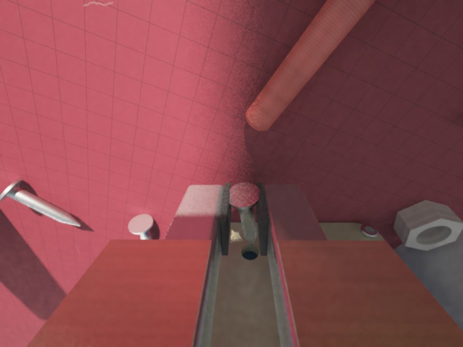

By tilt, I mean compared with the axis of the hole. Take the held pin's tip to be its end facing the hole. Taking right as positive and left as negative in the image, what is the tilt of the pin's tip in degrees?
6°
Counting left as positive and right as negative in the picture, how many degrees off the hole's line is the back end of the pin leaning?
6°
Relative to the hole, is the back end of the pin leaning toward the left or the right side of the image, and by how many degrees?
Toward the left side, 6 degrees
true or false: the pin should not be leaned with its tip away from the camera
true
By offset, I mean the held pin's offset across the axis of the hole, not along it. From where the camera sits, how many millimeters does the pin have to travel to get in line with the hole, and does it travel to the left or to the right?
1 mm, to the left
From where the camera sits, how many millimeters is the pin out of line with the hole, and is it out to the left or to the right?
1 mm, to the right
